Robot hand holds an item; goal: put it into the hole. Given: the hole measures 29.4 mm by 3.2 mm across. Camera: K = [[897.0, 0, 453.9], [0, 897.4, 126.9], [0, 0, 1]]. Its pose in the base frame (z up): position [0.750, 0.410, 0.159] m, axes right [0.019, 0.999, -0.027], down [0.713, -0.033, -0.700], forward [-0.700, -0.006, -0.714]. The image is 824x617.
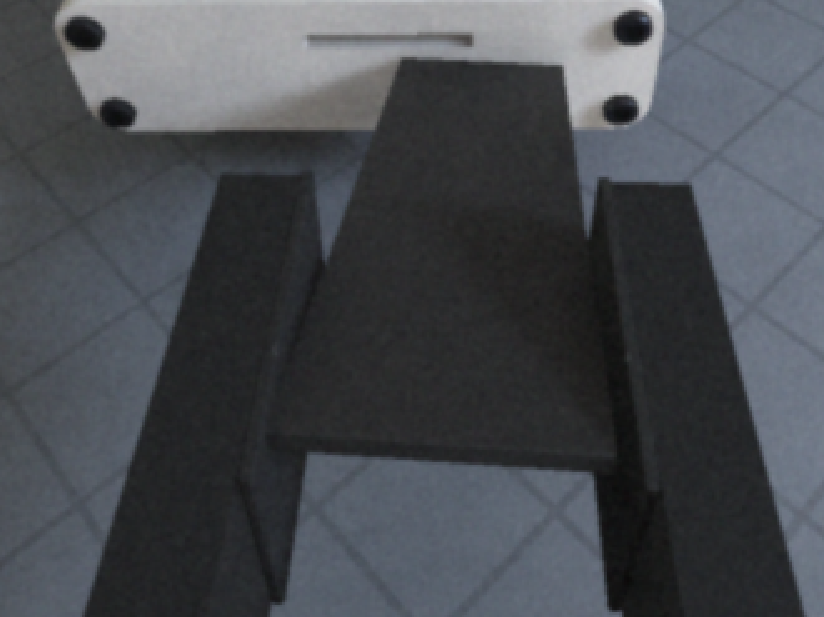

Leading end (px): x=481, y=66
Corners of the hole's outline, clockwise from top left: x=302, y=35, x=472, y=33, x=473, y=47, x=305, y=49
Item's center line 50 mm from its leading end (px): x=466, y=200
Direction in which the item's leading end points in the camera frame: [0.06, -0.40, 0.92]
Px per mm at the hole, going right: 5.8
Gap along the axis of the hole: 1.2 mm
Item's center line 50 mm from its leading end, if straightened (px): x=483, y=310
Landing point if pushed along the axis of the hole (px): x=481, y=62

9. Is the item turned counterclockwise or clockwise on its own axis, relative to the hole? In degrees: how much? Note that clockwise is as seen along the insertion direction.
Clockwise, 2 degrees

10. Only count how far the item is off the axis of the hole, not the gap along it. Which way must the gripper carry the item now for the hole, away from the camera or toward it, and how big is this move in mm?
Toward the camera, 3.6 mm.

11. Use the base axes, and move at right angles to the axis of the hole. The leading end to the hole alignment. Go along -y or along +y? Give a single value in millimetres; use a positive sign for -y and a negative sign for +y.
16.1

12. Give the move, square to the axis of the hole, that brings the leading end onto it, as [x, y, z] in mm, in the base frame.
[-0.6, -16.1, 4.9]

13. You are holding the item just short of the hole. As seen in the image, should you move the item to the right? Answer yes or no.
No

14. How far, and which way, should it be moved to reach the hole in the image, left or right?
16.5 mm left

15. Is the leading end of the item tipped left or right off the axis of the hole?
Right

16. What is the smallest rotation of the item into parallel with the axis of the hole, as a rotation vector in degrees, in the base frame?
[1, 22, 2]

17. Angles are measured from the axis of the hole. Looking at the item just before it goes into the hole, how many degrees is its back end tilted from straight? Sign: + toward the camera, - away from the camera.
+22°

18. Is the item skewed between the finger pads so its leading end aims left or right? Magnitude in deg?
Right, 3 degrees
